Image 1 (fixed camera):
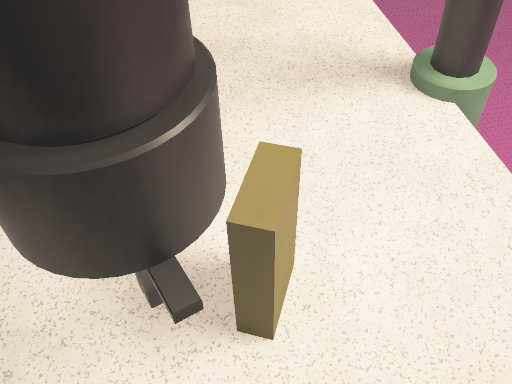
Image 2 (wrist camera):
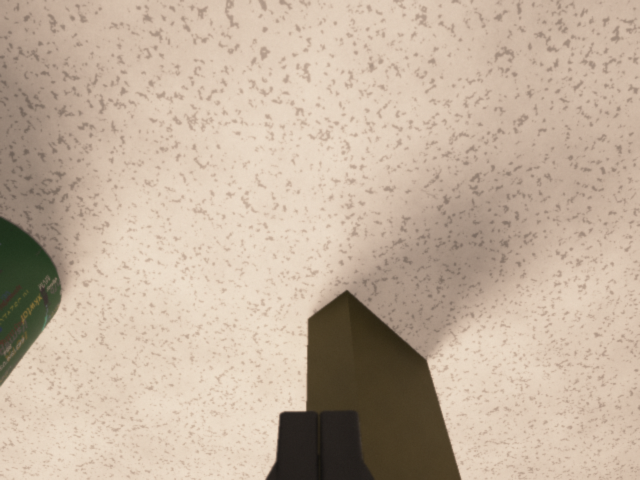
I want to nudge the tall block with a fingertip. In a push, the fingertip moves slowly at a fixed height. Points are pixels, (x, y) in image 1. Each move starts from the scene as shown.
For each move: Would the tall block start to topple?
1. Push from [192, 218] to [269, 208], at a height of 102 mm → Yes
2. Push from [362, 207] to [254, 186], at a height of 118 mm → Yes
